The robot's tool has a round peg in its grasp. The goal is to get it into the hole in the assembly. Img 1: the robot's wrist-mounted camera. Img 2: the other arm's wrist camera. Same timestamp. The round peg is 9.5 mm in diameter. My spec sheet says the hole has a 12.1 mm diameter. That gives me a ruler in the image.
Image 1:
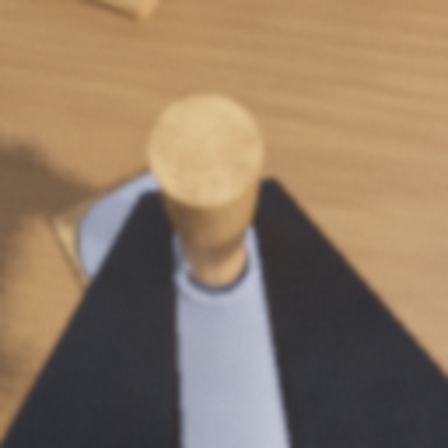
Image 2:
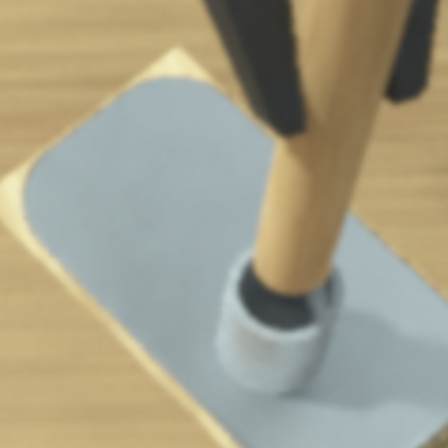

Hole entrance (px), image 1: [215, 260]
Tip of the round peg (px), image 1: [215, 254]
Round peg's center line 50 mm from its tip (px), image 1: [210, 200]
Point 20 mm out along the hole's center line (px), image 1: [213, 245]
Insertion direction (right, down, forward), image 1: [0.05, 0.28, 0.96]
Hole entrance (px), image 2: [285, 289]
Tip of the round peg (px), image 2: [292, 259]
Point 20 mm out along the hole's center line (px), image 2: [304, 213]
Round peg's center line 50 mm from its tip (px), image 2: [350, 27]
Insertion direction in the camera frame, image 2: [0.07, 0.36, 0.93]
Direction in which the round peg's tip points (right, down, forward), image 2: [0.07, 0.35, 0.93]
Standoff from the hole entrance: 8.4 mm
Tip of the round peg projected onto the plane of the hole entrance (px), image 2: [285, 289]
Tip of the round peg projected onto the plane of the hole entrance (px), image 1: [215, 260]
